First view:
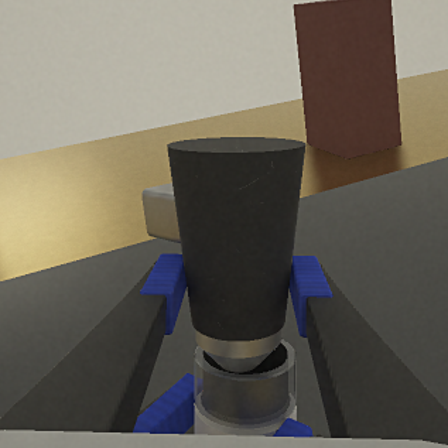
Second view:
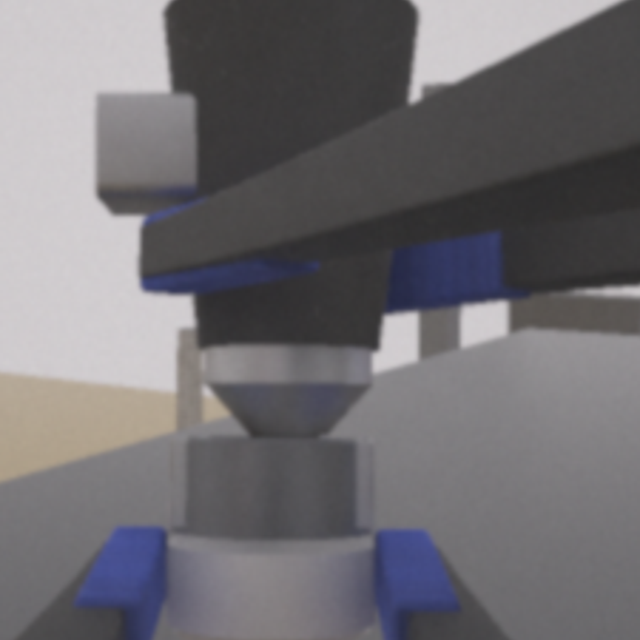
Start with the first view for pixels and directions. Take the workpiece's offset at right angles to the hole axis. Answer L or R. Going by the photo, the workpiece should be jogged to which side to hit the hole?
R
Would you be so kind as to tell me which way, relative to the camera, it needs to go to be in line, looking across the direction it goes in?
Away from the camera
